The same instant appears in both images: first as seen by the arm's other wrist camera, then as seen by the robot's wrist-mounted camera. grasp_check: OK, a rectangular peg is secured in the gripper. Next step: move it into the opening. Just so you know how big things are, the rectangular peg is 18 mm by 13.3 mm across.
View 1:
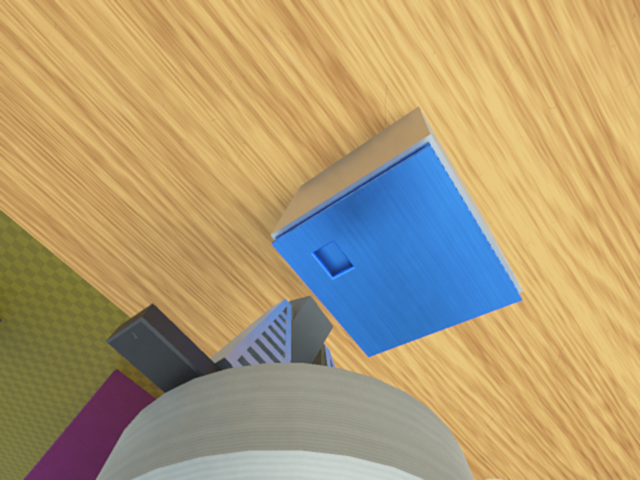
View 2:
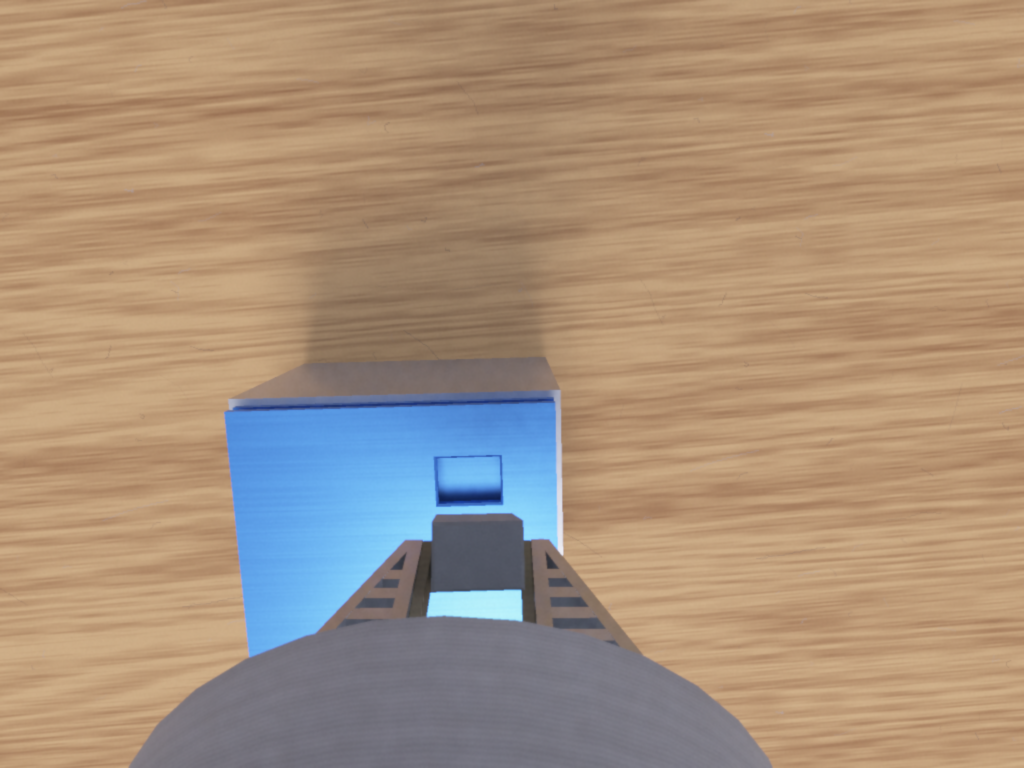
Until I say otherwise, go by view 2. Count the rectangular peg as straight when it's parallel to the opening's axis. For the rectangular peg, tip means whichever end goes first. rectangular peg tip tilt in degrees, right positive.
-2
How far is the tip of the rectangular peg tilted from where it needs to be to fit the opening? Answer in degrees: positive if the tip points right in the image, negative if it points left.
-2°
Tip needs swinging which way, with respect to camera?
Toward the camera.
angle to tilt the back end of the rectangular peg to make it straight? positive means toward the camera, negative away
-18°
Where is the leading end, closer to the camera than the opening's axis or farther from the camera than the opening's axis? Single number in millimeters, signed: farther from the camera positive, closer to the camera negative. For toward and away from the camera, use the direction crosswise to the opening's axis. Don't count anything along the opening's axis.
-1.1
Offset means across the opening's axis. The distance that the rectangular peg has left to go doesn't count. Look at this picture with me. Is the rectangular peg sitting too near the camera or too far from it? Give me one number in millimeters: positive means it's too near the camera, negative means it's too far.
+1.1 mm
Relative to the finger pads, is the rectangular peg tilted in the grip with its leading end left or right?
Left
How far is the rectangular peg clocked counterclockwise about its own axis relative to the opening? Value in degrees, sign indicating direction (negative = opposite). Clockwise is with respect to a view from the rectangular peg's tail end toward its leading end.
-1
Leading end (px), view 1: [312, 312]
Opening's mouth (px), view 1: [333, 260]
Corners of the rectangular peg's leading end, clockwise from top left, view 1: [292, 300], [311, 295], [332, 324], [313, 327]
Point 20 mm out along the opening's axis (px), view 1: [327, 281]
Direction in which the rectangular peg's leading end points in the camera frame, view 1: [0.45, -0.54, 0.71]
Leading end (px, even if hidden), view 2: [474, 541]
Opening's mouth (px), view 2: [468, 481]
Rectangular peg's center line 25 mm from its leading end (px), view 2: [477, 553]
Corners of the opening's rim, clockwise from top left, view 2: [436, 459], [499, 457], [501, 503], [438, 504]
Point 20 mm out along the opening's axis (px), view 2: [464, 503]
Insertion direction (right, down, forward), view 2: [-0.01, -0.17, 0.99]
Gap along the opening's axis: 47.4 mm
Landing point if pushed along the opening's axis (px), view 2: [481, 479]
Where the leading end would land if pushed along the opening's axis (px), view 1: [328, 255]
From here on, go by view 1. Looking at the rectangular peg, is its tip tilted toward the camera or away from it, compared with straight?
toward
